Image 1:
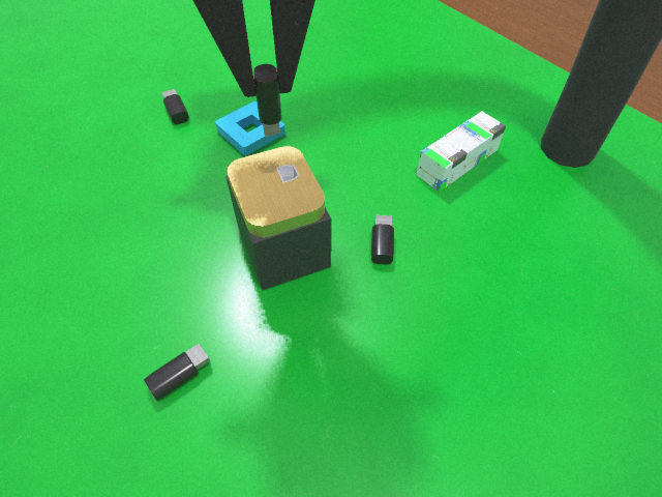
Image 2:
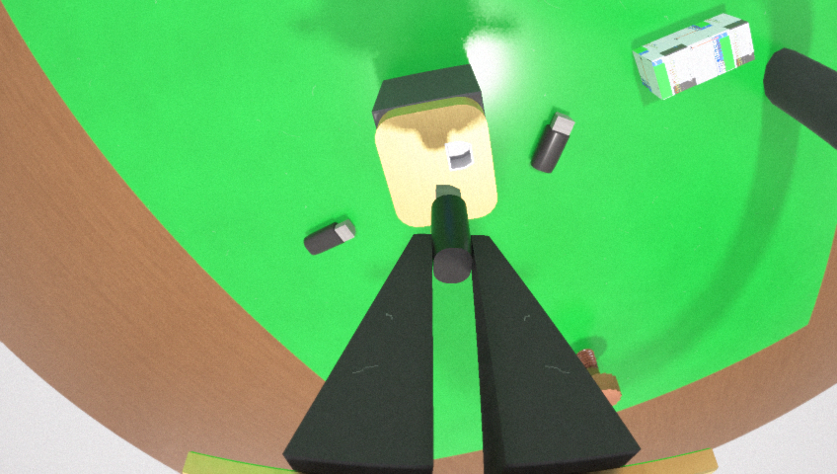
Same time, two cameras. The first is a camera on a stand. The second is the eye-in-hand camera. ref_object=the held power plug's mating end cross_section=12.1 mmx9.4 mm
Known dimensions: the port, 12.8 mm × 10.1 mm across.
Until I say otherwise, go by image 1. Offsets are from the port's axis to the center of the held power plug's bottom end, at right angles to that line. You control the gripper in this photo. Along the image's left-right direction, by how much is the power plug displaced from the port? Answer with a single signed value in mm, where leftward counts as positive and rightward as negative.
+7.2 mm
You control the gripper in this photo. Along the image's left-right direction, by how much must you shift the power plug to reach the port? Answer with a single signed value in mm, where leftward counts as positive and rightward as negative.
-7.2 mm
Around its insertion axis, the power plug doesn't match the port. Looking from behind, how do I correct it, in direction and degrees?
Counter-clockwise by 13°
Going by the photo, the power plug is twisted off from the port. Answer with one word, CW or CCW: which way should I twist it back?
CCW
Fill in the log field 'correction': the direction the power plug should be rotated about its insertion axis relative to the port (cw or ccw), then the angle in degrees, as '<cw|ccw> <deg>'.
ccw 13
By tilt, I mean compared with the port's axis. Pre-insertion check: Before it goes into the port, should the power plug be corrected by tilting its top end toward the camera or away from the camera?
Its top end should be tilted 2° away from the camera.
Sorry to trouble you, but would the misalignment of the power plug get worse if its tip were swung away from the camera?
Yes
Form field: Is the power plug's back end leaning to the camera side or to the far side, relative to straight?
The back end leans 2° to the camera side.
